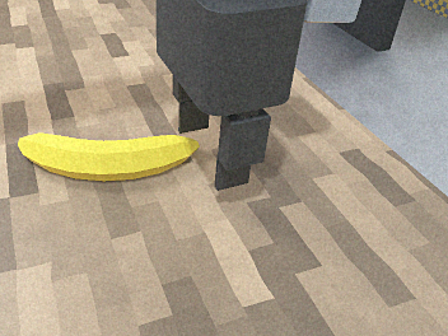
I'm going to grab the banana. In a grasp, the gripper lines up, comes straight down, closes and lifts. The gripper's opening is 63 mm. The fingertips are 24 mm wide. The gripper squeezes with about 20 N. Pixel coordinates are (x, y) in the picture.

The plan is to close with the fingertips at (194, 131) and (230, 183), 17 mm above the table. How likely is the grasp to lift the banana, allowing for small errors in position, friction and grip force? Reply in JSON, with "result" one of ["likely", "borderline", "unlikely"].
{"result": "unlikely"}
